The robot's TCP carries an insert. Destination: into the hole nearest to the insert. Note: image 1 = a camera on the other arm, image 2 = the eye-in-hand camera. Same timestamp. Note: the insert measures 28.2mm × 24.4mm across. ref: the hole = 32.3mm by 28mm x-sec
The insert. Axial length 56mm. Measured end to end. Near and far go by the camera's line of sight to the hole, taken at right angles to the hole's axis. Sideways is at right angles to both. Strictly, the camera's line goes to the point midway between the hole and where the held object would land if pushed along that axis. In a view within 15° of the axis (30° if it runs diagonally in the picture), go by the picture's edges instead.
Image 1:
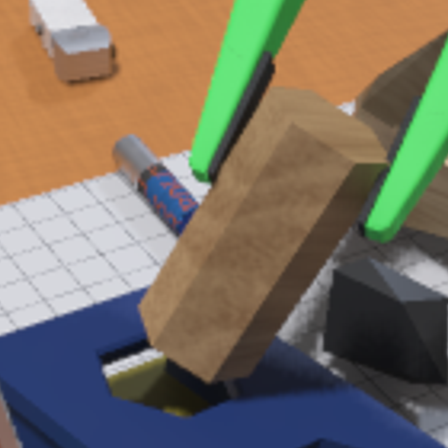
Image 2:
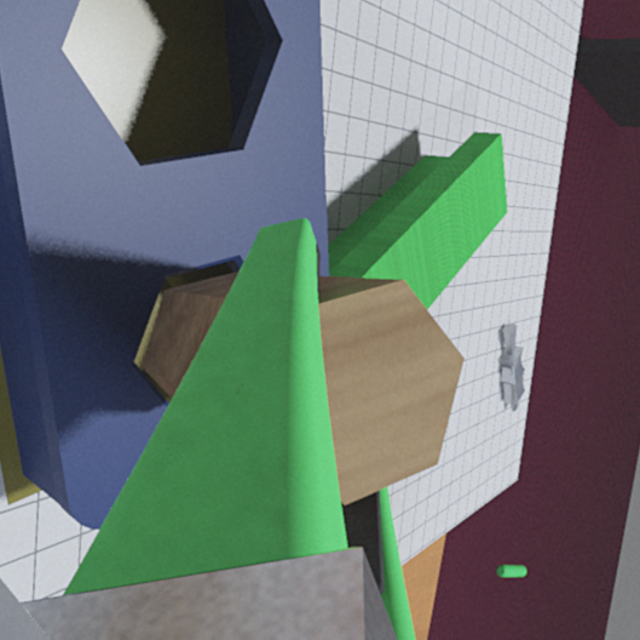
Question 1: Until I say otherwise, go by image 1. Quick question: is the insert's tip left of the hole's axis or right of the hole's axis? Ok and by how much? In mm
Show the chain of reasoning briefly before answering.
Tip at (193,341), hole at (169,371)
Gap along the axis ≈ 7.5 mm
Pushed straight in, it lands at (188,370)
Its miss has a component of 18.6 px right
Scale that way ≈ 4.59 px/mm
Offset = 18.6 / 4.59 = 4.1 mm
=> 4.1 mm right

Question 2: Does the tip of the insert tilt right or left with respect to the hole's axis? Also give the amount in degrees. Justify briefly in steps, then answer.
Tip at (193,341)
50 mm back along its center line: (316,150)
If it were straight, that would be at (232,123)
The difference has a component of 87.6 px right
At about 5.13 px/mm, that's 87.6 / 5.13 = 17.1 mm
Its tail end leans asin(17.1 / 50) = 20° that way, so its tip points left
=> 20 degrees left

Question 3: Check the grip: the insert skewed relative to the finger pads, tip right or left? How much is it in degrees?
19 degrees left

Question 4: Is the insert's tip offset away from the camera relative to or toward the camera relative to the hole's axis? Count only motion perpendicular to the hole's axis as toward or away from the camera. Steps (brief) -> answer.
Image 1: tip at (193,341), hole at (169,371)
Image 2: tip at (215,345), hole at (209,337)
Let g be the gap along the axis, d the offset away from image 1's camera, and s the offset to the right in image 1
s ≈ 4.1 mm
In image 1 it looks 7.3 mm out along the axis: 0.84 g + 0.54 d = 7.3
In image 2 it looks 0.8 mm across the axis (down is positive): 0.97 d - 0.24 s = 0.8
Solving: g = 7.5 mm, d = 1.8 mm
=> away

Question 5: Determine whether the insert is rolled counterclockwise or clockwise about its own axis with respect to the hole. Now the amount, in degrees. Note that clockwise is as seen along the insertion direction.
1 degree counterclockwise
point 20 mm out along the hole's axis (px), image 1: (182,292)
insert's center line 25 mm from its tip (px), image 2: (271,361)
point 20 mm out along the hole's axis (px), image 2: (277,365)
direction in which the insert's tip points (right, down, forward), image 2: [-0.49, -0.04, 0.87]
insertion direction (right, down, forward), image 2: [-0.72, -0.21, 0.67]
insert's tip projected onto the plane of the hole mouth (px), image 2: (191,335)

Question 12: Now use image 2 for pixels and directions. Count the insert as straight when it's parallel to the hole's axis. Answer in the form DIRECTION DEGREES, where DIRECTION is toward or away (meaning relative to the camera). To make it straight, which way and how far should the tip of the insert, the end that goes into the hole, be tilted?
toward 20

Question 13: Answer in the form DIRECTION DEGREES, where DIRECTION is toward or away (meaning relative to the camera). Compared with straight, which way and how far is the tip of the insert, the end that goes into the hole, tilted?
away 20

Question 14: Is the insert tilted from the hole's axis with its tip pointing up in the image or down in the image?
down

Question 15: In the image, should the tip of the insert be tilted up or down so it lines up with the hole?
up
